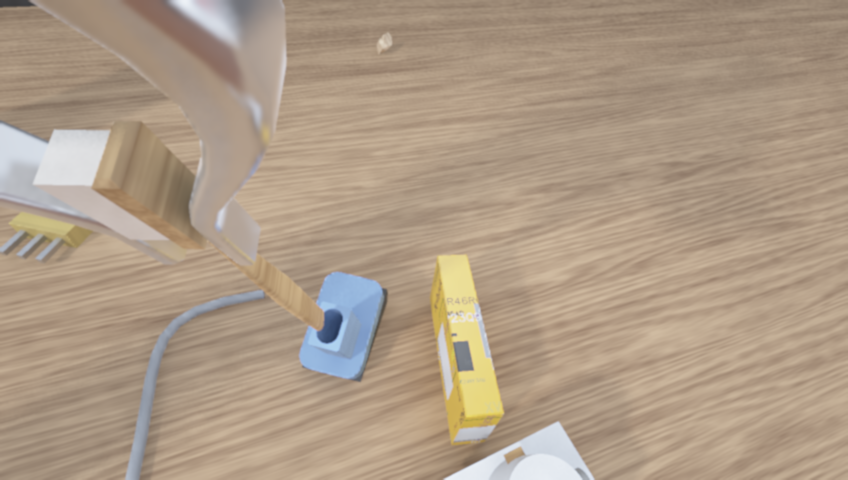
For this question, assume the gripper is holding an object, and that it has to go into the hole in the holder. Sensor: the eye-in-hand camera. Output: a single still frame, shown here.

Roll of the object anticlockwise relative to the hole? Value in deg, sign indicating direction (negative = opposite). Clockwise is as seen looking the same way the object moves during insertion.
13

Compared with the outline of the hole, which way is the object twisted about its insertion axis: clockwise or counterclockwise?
It's twisted counterclockwise.

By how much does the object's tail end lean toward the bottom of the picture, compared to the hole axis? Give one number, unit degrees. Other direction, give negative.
0

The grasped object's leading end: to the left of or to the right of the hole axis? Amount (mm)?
left, 3 mm

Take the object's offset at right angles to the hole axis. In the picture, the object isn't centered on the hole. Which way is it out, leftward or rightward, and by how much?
Leftward, 3 mm

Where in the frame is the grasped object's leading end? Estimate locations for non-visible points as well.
(321, 321)

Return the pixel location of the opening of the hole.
(329, 325)

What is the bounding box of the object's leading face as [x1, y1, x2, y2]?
[318, 315, 324, 327]

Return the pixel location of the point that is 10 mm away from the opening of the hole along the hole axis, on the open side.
(325, 321)

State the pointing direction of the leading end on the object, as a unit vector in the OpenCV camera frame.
[-0.01, 0.36, 0.93]

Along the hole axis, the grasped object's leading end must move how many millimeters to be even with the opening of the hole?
5 mm

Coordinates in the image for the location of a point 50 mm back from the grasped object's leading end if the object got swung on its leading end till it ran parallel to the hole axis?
(287, 292)

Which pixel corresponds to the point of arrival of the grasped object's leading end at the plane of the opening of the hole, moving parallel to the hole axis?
(323, 323)

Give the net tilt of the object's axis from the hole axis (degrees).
0°
